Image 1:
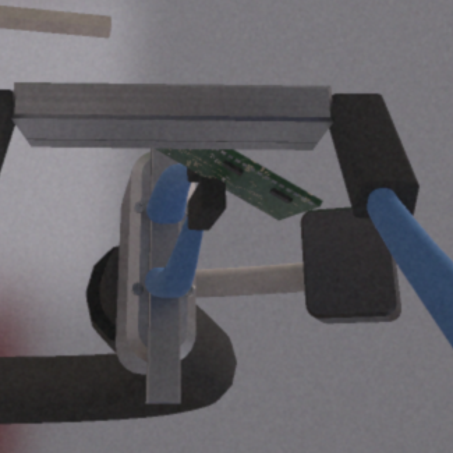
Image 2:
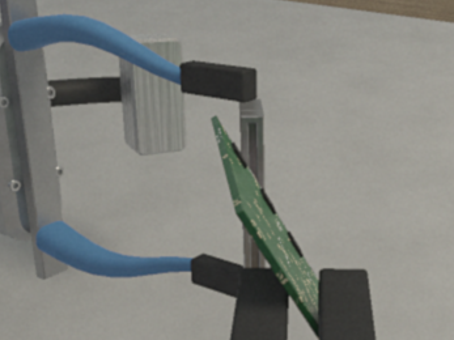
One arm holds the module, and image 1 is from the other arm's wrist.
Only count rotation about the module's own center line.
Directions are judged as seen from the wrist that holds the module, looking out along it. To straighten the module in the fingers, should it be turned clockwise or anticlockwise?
Clockwise
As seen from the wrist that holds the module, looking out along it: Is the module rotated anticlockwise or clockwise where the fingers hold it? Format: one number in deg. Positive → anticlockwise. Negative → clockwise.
+29
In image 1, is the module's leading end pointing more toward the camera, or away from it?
Toward
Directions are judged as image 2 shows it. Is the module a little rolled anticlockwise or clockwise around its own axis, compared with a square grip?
Anticlockwise
